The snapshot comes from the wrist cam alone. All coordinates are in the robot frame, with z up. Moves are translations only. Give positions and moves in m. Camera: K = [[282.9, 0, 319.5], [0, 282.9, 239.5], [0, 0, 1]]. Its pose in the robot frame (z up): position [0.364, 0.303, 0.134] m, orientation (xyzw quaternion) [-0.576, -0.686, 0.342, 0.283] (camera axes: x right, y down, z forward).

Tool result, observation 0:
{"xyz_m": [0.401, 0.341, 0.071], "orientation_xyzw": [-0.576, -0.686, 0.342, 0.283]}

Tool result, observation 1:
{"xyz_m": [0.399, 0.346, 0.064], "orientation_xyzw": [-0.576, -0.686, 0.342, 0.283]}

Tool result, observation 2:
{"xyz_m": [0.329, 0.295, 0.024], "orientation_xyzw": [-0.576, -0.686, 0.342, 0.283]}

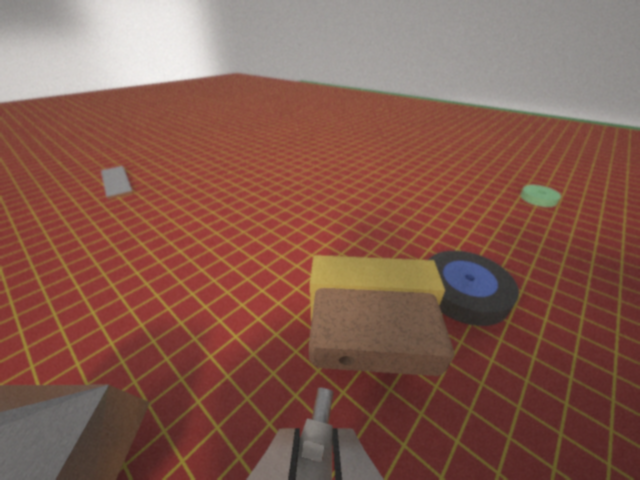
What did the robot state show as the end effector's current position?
[0.329, 0.295, 0.024]
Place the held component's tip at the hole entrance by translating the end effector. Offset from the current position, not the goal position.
[-0.013, 0.007, -0.001]
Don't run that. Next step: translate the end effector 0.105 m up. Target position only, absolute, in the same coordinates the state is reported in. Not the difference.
[0.329, 0.295, 0.129]
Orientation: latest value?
[-0.576, -0.686, 0.342, 0.283]
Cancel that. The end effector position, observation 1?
[0.399, 0.346, 0.064]
